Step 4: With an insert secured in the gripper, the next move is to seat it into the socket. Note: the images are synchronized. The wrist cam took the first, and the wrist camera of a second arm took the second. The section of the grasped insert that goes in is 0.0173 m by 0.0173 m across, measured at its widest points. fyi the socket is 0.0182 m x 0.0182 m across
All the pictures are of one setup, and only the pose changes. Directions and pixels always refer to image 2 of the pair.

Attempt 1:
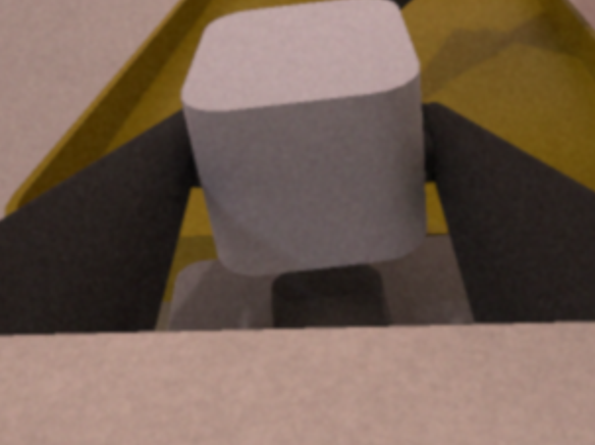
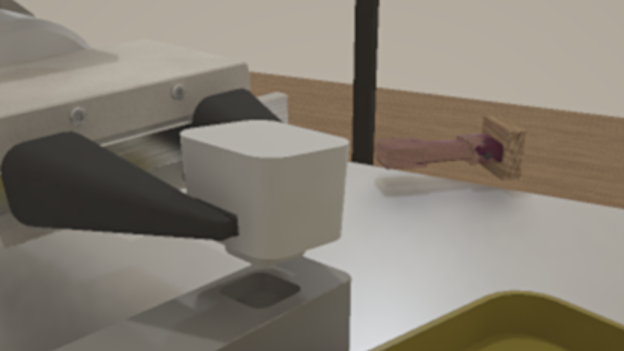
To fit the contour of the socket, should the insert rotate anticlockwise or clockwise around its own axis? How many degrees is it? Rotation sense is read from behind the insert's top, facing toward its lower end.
anticlockwise, 4 degrees
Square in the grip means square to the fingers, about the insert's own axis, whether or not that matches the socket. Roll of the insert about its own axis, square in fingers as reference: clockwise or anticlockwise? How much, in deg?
0 degrees
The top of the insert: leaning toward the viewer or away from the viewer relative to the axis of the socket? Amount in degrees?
away, 3 degrees
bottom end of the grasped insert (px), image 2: (265, 252)

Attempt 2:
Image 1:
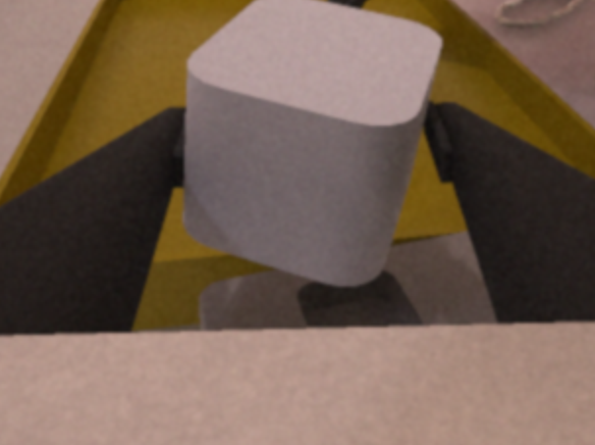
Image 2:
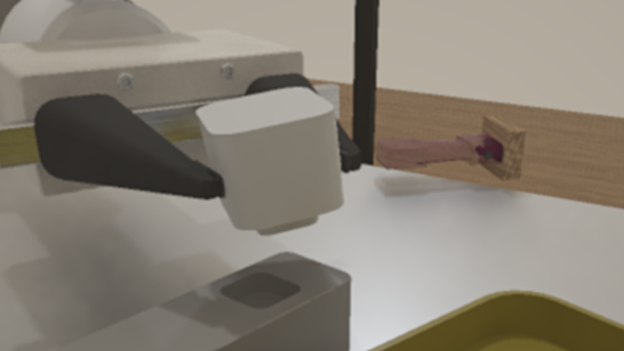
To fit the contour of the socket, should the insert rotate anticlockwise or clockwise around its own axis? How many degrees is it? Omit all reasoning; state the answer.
anticlockwise, 33 degrees
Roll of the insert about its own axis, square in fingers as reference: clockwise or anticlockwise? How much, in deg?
clockwise, 17 degrees
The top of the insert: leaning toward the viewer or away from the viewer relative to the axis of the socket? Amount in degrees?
0 degrees
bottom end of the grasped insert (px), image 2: (283, 220)

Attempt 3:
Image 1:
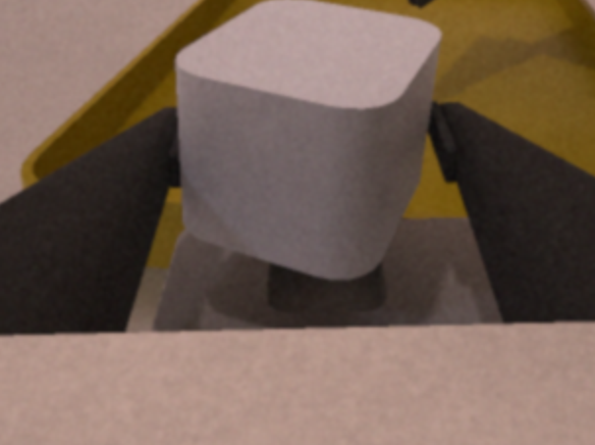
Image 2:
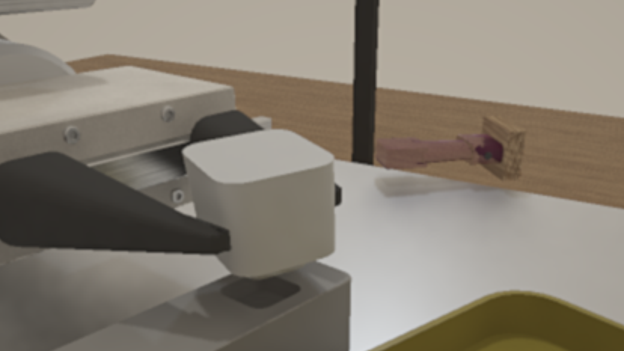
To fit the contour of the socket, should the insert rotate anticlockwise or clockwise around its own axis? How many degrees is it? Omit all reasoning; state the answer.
anticlockwise, 22 degrees
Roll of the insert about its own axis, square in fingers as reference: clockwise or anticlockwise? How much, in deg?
clockwise, 22 degrees
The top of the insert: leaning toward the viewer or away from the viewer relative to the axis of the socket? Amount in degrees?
toward, 1 degree
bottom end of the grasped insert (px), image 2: (269, 262)
